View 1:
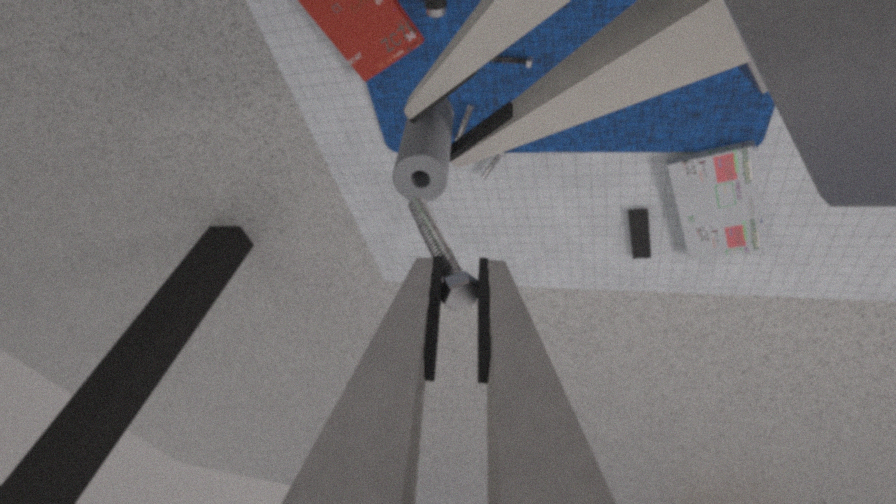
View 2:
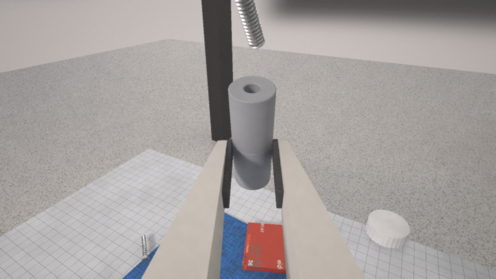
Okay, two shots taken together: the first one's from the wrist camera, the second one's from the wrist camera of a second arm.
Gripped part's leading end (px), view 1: (416, 203)
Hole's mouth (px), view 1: (420, 179)
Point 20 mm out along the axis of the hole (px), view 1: (414, 211)
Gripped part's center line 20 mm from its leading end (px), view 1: (435, 241)
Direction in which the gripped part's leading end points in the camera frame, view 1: [-0.31, -0.61, 0.73]
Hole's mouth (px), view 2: (252, 87)
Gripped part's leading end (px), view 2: (257, 43)
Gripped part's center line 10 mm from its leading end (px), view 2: (249, 18)
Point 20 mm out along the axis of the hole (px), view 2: (252, 39)
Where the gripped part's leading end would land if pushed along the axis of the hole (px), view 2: (256, 91)
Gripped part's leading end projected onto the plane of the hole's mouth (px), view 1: (422, 172)

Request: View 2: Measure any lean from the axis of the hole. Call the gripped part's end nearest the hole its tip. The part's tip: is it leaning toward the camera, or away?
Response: away

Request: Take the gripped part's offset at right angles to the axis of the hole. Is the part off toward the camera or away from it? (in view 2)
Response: toward

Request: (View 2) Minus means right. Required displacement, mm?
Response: 1.8 mm

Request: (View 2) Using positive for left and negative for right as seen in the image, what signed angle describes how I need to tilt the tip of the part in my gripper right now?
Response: 14°

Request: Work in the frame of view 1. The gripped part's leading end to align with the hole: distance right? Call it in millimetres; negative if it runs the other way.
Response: -0.3

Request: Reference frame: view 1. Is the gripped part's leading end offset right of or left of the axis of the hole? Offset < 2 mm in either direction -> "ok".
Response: ok
